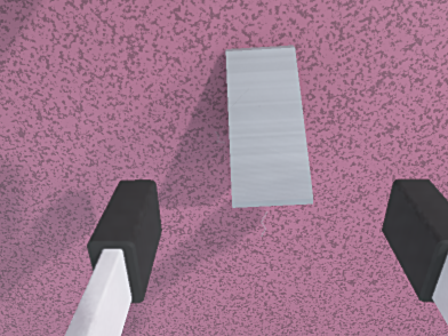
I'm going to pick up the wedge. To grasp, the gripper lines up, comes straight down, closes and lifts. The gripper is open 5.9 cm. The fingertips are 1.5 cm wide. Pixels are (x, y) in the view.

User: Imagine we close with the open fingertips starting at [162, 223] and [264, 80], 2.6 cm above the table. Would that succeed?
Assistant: No
